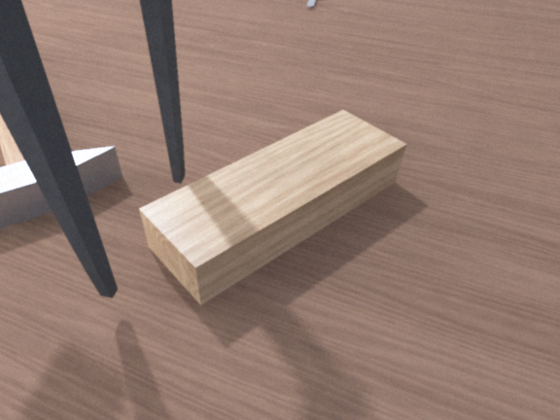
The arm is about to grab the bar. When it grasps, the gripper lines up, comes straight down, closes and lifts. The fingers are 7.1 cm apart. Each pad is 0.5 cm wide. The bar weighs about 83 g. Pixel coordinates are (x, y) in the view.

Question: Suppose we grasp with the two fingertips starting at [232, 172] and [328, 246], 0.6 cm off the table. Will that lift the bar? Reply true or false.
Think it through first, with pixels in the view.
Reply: Way in: clear.
The fingers overlap it by 1.9 cm from their tips.
Width at the pads: 4.3 cm
Once gripped, the pads press on it head-on.
Weight: about 83 g
Center of mass: [281, 194], 0.3 cm horizontally from the middle of where it's gripped
The pads can hold that.
Answer: true
